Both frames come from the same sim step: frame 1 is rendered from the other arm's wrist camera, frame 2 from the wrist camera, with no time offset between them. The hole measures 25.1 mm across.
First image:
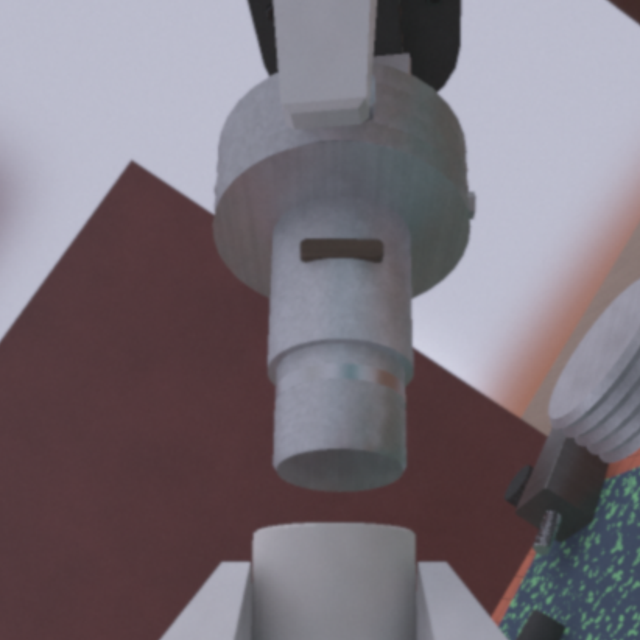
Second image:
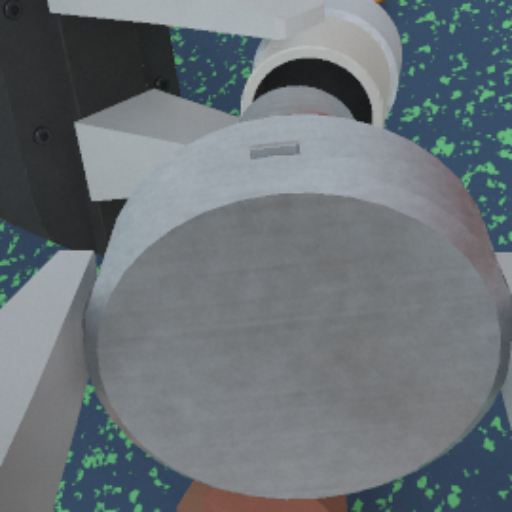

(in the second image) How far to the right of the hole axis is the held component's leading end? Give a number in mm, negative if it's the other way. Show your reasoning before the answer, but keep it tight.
Leading end at (297, 143), hole at (311, 115)
Gap along the axis ≈ 11.4 mm
Pushed straight in, it lands at (305, 120)
Its miss has a component of 4.2 px to the left
Scale that way ≈ 4.89 px/mm
Offset = 4.2 / 4.89 = 0.9 mm
Final answer: -0.9

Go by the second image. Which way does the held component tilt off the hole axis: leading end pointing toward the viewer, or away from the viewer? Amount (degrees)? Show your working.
If it were straight, the held component would be seen about 25° from end-on
It's seen about 23° from end-on
Its back end leans 25 - 23 = 2° toward the viewer, so its leading end points away from the viewer
Final answer: 2° away

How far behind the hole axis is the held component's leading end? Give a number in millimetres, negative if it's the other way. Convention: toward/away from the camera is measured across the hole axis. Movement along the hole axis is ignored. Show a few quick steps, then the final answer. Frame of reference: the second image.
The second image: leading end at (297, 143), hole at (311, 115)
The first image: leading end at (339, 471), hole at (334, 533)
Let g be the gap along the axis, d the offset away from the second image's camera, and s the offset to the right in the second image
s ≈ -0.9 mm
In the second image it looks 6.0 mm out along the axis: 0.4 g + 0.92 d = 6.0
In the first image it looks 11.5 mm out along the axis: 0.99 g + 0.05 d - 0.12 s = 11.5
Solving: g = 11.4 mm, d = 1.6 mm
Final answer: 1.6

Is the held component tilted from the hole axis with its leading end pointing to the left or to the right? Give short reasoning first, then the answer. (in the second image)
Leading end at (297, 143)
50 mm back along its center line: (297, 274)
If it were straight, that would be at (249, 275)
The difference has a component of 45.1 px to the right
At about 6.61 px/mm, that's 45.1 / 6.61 = 6.8 mm
Its back end leans asin(6.8 / 50) = 8° that way, so its leading end points to the left
Final answer: Left

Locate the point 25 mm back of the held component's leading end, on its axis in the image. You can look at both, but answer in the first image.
(340, 351)

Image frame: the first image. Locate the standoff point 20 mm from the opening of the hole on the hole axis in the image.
(334, 428)

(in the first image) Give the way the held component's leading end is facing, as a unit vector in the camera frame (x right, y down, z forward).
[-0.01, 0.94, -0.33]

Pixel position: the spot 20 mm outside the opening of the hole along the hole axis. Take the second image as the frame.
(297, 156)

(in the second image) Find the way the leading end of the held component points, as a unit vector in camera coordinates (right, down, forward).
[0.01, -0.40, 0.92]

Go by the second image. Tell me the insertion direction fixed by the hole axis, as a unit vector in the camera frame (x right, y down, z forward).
[0.16, -0.40, 0.90]

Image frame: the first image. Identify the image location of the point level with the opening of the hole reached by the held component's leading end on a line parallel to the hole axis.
(339, 532)

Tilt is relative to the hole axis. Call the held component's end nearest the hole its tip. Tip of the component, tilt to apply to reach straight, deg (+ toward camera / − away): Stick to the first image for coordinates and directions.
-8°

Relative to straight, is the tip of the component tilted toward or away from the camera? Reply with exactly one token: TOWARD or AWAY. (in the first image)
TOWARD
